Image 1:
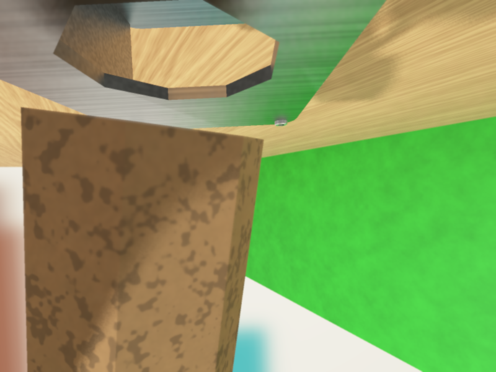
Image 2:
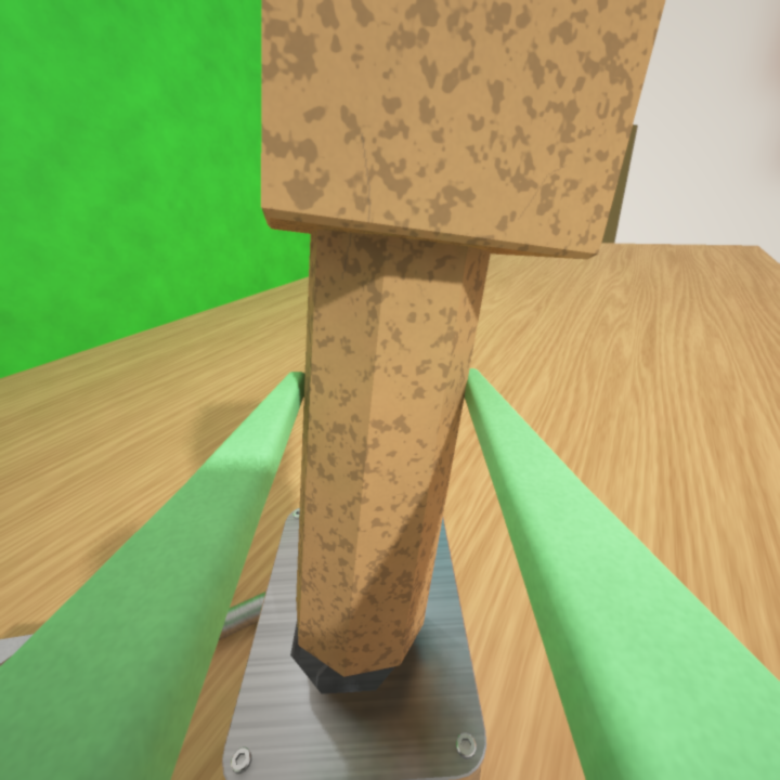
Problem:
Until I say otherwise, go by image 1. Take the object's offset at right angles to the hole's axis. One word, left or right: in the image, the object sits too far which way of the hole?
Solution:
left
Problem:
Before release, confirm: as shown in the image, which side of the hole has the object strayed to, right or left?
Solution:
Left
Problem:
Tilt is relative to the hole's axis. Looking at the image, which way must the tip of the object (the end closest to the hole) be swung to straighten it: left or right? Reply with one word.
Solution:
left
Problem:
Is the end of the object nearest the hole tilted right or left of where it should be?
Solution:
right
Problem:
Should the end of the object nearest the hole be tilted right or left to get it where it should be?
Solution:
left
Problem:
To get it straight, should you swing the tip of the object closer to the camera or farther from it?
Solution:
farther
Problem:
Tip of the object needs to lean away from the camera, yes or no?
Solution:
Yes
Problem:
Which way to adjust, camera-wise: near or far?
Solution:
Far.
